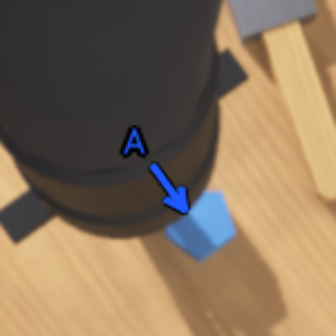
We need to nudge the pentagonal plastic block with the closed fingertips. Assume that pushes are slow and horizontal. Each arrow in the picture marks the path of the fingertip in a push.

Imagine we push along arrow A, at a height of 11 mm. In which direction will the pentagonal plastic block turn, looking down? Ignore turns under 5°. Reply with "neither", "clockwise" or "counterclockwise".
neither

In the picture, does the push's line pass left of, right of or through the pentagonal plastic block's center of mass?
Through it

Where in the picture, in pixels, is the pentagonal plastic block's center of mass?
(199, 224)

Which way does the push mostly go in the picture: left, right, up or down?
down

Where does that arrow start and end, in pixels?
From (153, 166) to (184, 209)
